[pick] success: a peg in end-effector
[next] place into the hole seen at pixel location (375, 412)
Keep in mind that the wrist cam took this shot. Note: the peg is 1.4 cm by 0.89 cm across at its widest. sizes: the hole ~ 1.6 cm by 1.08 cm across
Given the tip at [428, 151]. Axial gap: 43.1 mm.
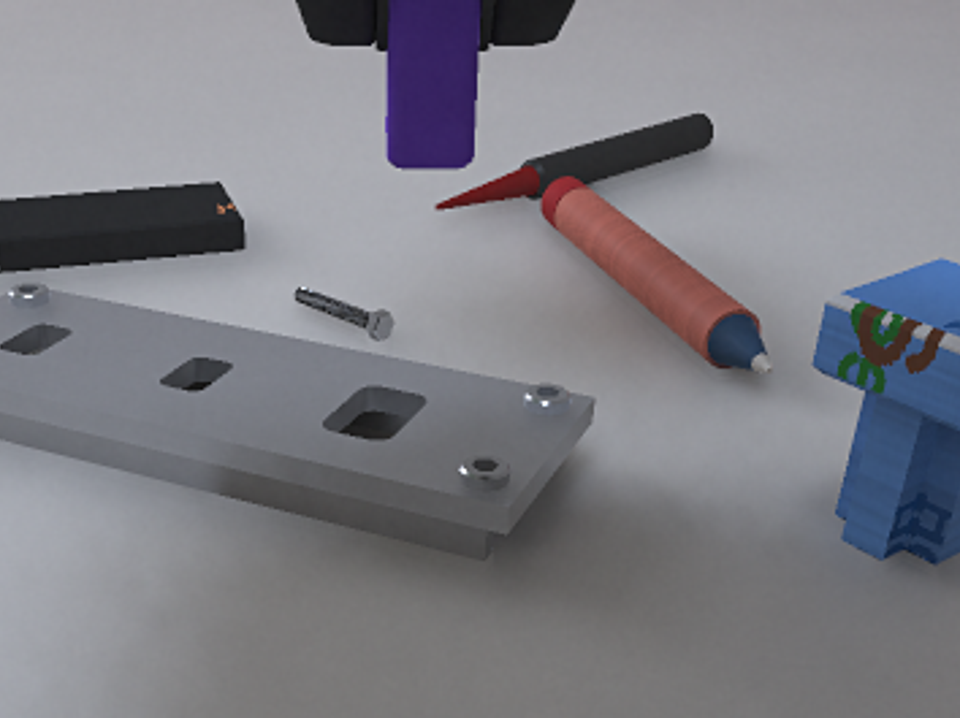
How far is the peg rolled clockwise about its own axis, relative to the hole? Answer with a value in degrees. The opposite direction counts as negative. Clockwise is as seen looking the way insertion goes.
-25.9

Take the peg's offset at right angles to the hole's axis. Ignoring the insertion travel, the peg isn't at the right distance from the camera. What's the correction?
Move it farther from the camera.

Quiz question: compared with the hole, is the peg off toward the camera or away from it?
Toward it

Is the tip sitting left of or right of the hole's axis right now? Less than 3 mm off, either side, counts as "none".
Right

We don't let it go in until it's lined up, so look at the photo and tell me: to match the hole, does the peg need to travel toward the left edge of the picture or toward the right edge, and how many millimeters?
Toward the left edge, 5.8 mm

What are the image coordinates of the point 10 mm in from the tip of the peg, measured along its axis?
[431, 49]

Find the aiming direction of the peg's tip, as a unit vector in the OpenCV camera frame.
[0.00, 0.81, 0.59]

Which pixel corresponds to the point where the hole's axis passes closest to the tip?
[377, 89]

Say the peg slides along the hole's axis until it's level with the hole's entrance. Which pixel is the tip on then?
[418, 505]
